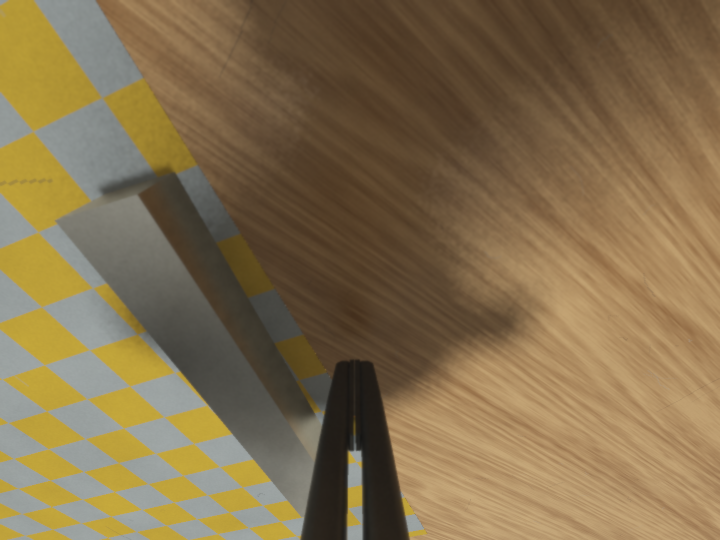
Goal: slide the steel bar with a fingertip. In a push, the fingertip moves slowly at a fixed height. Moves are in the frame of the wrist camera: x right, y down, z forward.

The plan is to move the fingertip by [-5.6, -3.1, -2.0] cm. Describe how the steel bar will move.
It slides, and turns counterclockwise by about 20° (seen from above).
